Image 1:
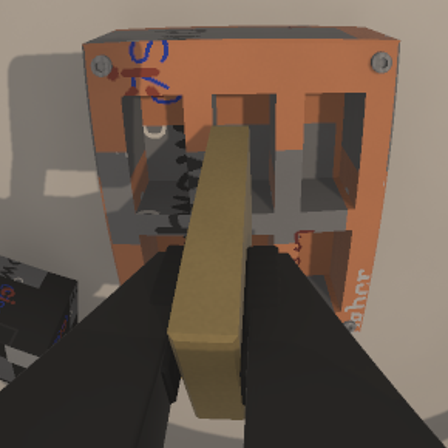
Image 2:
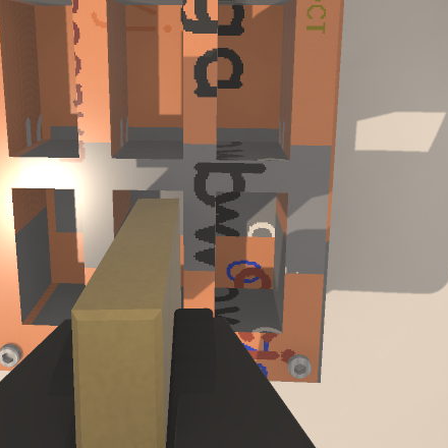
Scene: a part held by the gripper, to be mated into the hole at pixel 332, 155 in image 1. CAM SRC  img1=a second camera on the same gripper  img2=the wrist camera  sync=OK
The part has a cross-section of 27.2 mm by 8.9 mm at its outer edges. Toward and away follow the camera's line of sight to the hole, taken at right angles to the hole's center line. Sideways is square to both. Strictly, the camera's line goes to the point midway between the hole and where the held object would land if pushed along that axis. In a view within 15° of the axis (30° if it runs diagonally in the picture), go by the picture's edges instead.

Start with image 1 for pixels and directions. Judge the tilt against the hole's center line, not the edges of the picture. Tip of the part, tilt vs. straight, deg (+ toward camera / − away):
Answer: 6°
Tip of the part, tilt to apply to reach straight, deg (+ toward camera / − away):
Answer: -6°
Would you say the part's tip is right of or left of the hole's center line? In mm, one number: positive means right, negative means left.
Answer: -26
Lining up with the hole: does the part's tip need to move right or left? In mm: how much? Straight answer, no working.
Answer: 26 mm right
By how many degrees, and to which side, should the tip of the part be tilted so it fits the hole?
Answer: 5° to the left
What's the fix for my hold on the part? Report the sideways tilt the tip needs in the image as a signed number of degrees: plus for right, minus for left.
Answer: -5°
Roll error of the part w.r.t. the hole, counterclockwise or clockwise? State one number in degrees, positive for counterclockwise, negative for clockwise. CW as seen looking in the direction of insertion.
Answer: +1
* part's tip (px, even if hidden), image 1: (233, 172)
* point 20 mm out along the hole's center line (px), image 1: (351, 191)
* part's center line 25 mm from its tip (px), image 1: (226, 239)
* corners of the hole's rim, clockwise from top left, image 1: (304, 93), (366, 92), (355, 209), (300, 212)
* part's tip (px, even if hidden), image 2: (160, 258)
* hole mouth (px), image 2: (50, 259)
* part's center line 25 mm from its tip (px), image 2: (150, 305)
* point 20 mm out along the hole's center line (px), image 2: (14, 304)
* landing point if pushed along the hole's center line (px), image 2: (162, 252)
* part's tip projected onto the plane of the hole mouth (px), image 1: (233, 166)
